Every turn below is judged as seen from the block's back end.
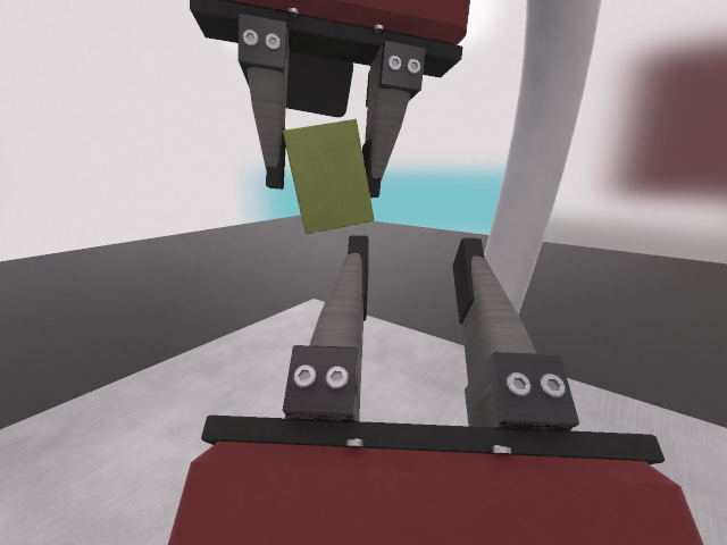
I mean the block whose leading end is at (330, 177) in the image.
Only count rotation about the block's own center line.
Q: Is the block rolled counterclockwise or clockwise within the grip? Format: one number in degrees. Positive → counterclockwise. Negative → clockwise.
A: -16
